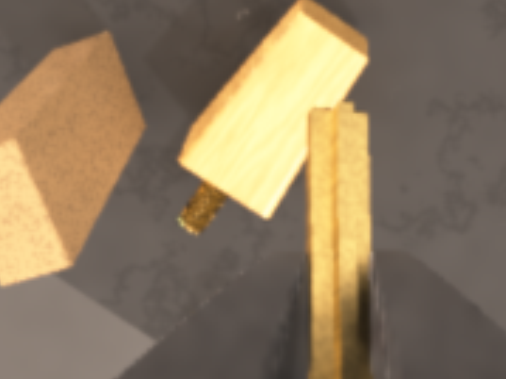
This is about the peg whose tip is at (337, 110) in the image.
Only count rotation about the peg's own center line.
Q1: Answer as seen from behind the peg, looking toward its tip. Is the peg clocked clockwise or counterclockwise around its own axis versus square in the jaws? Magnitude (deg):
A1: 17° clockwise
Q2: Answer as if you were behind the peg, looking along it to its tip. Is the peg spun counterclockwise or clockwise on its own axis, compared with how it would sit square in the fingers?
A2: Clockwise
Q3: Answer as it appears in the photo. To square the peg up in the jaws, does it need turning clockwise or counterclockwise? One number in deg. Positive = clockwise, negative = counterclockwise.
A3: -17
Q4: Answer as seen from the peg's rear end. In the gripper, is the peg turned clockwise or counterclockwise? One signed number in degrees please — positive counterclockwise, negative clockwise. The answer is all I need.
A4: -17
